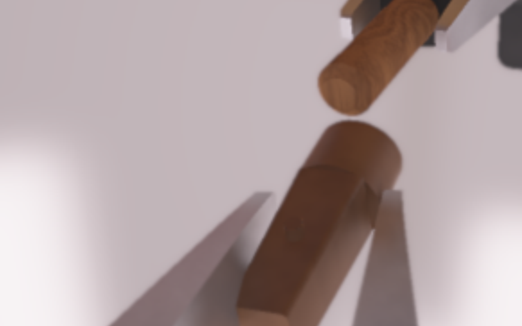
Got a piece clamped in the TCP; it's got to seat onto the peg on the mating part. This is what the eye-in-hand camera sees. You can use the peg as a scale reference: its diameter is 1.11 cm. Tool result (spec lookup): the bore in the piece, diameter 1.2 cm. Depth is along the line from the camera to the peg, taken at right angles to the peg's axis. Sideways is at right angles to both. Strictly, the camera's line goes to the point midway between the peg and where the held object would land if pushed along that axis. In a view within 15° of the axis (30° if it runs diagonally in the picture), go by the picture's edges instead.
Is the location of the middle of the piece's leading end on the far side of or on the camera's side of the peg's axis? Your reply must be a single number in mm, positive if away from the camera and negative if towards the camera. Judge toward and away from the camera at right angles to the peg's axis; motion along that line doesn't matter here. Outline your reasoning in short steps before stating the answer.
Leading end at (361, 154), peg at (339, 95)
Gap along the axis ≈ 2.1 mm
Pushed straight on, it lands at (365, 148)
Its miss has a component of 24.0 px away from the camera
Scale that way ≈ 4.08 px/mm
Offset = 24.0 / 4.08 = 5.9 mm
Final answer: 5.9
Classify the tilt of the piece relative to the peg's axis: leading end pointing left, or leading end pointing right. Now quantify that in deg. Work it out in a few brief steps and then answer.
Leading end at (361, 154)
30 mm back along its center line: (295, 275)
If it were straight, that would be at (276, 263)
The difference has a component of 22.4 px right
At about 6.61 px/mm, that's 22.4 / 6.61 = 3.4 mm
Its back end leans asin(3.4 / 30) = 7° that way, so its leading end points left
Final answer: 7 degrees left
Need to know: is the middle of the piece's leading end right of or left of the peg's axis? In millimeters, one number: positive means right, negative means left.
9.8
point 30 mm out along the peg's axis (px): (248, 194)
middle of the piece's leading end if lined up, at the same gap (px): (334, 101)
